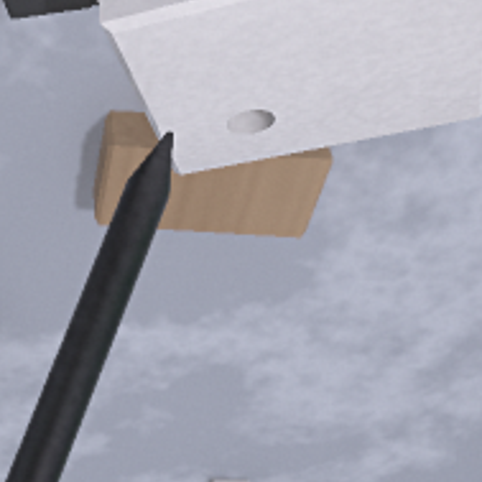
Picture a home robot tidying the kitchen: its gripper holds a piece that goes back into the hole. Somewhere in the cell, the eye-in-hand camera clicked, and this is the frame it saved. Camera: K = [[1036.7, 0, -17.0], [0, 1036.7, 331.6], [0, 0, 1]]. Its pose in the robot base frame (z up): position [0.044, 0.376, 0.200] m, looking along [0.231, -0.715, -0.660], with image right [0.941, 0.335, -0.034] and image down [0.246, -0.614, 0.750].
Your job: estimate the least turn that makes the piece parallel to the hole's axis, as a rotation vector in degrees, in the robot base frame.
[-7, 20, 9]

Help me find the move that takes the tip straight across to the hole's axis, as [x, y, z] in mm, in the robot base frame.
[7.4, 0.1, -1.3]

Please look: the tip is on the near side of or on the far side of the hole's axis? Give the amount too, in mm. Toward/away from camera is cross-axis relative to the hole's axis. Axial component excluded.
near side, 4.3 mm

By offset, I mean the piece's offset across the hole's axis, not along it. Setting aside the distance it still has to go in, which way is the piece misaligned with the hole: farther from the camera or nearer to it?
Nearer

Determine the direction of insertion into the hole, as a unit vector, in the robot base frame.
[-0.17, 0.34, -0.93]
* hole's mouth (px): (250, 122)
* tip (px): (170, 132)
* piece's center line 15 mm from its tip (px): (102, 303)
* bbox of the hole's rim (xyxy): [226, 109, 275, 134]
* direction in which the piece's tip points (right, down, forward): [0.38, -0.88, 0.30]
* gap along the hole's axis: 2.4 mm
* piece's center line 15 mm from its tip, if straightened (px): (186, 317)
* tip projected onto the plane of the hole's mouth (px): (168, 105)
